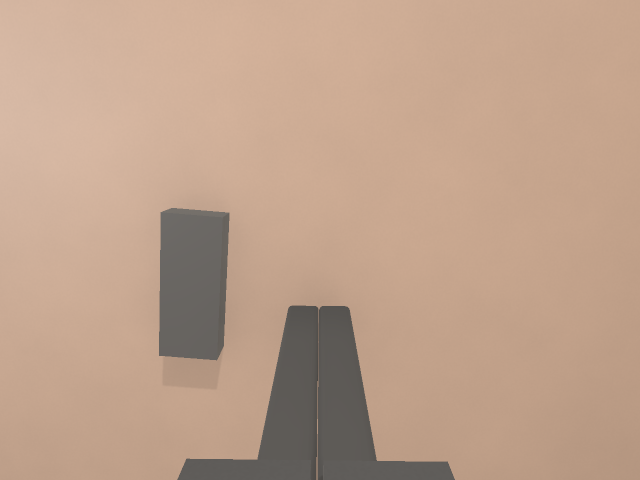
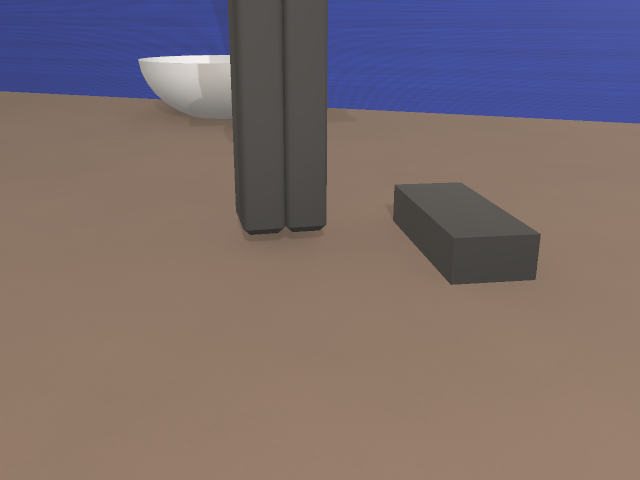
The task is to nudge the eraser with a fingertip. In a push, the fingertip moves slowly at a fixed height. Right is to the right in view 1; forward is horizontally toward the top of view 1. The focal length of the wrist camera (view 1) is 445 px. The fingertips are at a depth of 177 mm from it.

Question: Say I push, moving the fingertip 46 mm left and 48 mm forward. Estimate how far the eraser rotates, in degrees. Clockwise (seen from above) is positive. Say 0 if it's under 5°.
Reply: -33

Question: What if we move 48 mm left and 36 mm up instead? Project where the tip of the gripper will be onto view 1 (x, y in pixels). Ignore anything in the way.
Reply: [166, 377]

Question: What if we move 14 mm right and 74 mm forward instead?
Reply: [357, 140]

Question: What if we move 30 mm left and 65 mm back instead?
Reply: [248, 474]

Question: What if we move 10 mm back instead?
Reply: [318, 355]
